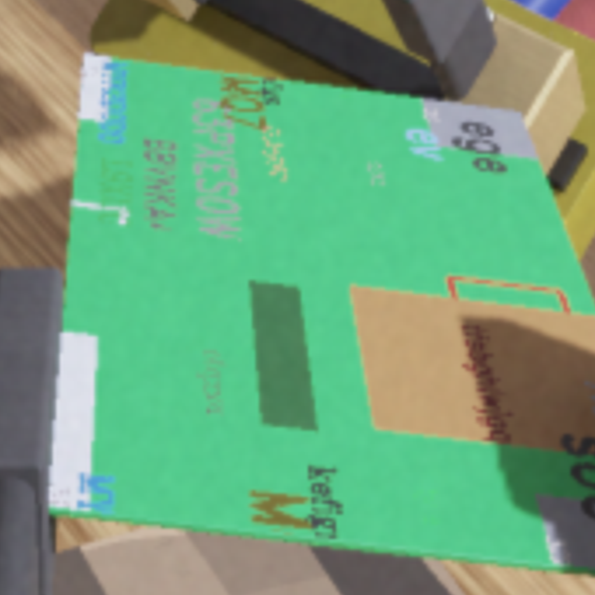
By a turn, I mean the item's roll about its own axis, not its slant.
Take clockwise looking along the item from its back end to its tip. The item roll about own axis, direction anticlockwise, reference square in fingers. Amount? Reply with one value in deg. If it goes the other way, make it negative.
-8
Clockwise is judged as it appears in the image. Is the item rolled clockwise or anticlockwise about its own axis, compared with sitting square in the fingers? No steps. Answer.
clockwise
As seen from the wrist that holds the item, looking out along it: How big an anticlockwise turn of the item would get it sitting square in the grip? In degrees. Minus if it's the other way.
8
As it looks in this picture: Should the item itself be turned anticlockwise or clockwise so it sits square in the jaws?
anticlockwise
